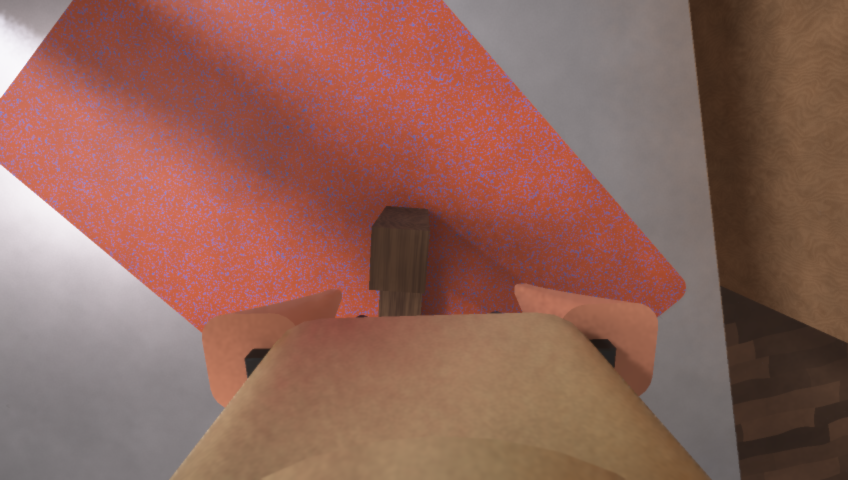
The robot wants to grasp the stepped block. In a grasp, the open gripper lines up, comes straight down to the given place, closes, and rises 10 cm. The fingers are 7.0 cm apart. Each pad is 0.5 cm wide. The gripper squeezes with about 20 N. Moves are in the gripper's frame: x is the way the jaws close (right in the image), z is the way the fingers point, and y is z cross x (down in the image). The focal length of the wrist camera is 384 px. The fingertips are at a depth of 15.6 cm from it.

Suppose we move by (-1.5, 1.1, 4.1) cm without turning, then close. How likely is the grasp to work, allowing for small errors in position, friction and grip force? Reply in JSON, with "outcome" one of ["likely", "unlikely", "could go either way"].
{"outcome": "could go either way"}

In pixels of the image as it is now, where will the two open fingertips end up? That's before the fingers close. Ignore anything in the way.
(331, 287) and (467, 283)

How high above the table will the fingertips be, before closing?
5.3 cm
